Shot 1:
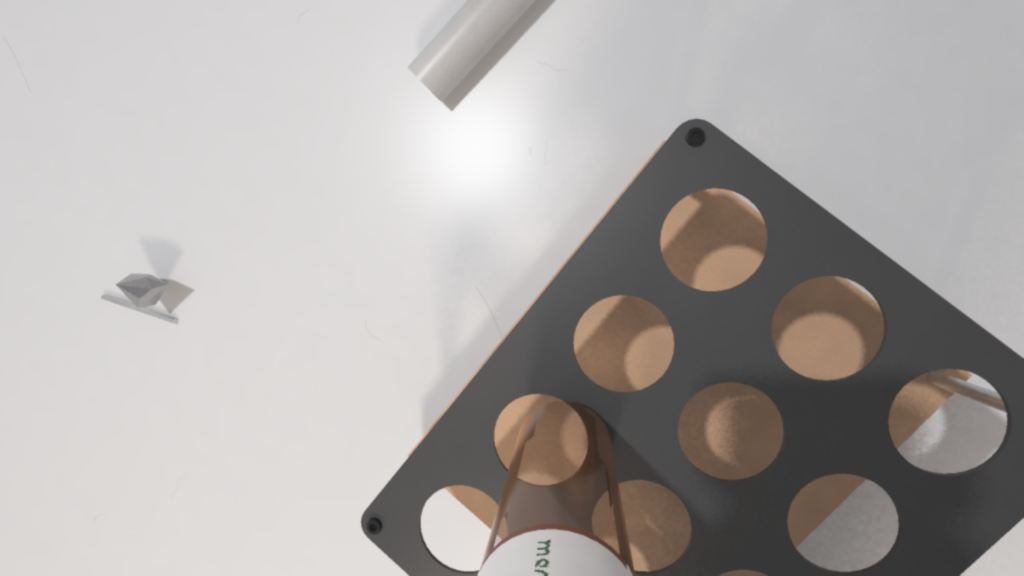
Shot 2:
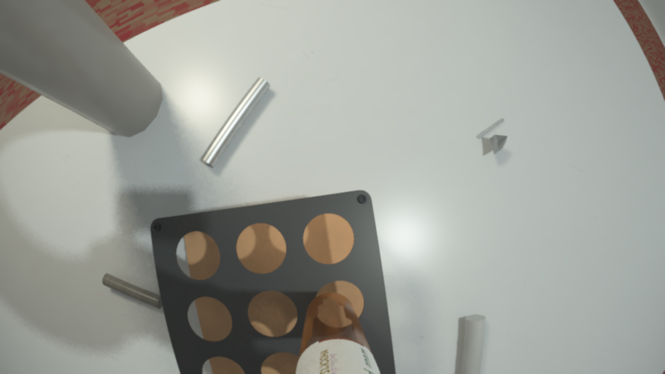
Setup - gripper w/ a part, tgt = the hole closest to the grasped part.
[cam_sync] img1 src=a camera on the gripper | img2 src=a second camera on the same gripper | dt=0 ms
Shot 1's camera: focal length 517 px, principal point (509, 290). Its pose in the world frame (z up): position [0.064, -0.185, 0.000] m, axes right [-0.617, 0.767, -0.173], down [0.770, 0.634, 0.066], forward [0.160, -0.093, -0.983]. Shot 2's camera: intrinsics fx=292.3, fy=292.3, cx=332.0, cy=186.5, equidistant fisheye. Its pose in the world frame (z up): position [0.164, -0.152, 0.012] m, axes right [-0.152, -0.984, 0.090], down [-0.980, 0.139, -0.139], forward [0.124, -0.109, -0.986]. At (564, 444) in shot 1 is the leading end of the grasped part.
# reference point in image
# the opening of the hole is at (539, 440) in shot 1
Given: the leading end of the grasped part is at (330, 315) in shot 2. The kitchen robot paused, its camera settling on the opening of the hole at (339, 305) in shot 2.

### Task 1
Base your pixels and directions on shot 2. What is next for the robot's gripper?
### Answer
Tilt the part's rear end 3° right, pivoting on its tip. Shift the part 6 mm right and 3 mm to the near side. Then guide it straight in.
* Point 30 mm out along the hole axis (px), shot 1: (525, 484)
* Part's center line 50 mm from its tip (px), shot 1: (558, 544)
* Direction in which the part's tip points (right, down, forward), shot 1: [0.13, -0.10, 0.99]
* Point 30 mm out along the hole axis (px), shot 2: (346, 321)
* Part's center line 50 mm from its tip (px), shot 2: (334, 352)
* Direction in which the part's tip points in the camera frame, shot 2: [-0.04, 0.12, 0.99]
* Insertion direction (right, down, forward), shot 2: [-0.09, 0.14, 0.99]
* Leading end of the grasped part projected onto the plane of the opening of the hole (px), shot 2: (330, 314)
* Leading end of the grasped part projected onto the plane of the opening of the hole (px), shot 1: (564, 442)
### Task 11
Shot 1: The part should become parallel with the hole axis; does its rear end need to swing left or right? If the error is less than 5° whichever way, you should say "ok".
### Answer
ok
